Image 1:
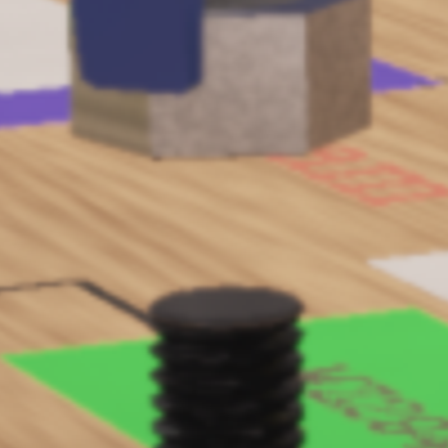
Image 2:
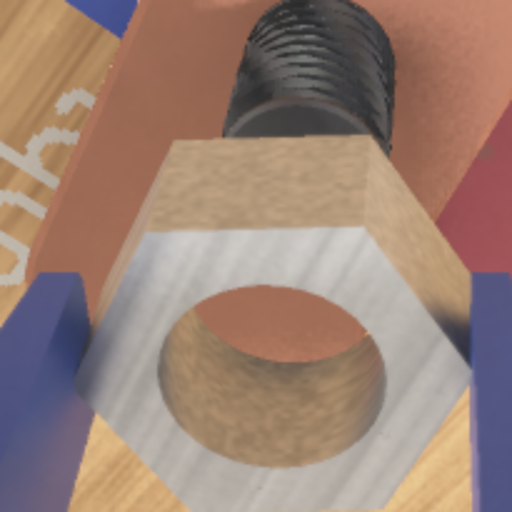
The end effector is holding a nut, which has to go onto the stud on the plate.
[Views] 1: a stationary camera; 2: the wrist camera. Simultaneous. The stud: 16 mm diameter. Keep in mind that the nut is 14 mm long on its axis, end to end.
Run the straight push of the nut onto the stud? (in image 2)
Yes. It's lined up and straight, so slide it straight on.
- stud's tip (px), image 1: (225, 301)
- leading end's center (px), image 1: (221, 133)
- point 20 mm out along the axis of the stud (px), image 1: (221, 100)
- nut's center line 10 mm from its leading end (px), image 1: (219, 32)
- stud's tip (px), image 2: (301, 178)
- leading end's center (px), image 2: (287, 278)
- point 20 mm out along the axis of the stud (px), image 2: (282, 303)
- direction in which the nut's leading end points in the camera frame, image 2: [0.00, -0.59, 0.81]
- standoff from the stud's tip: 1.67 cm
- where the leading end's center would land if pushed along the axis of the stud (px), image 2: (303, 177)
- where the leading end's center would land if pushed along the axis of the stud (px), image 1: (225, 301)
